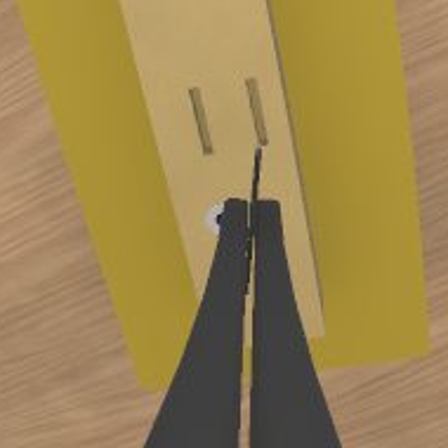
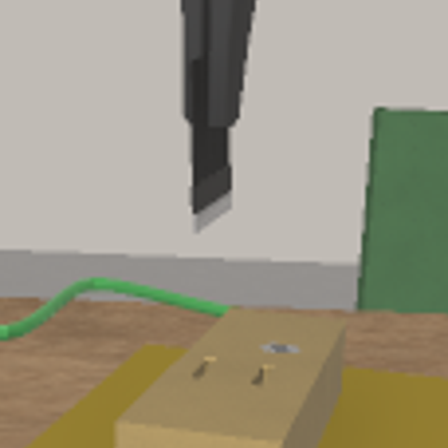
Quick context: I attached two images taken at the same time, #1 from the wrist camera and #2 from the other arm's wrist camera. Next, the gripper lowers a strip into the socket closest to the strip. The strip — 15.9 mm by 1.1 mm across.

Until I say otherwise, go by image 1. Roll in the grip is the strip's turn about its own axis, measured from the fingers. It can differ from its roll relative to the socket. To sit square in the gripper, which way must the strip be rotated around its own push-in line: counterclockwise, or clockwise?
It must be rotated counterclockwise, by 4 degrees.

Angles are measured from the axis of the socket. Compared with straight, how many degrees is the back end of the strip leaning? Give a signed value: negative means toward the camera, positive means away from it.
-13°

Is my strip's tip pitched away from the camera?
Yes.

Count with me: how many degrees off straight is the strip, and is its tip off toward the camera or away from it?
13 degrees, away from the camera.

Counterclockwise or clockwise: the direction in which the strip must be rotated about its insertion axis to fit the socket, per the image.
counterclockwise
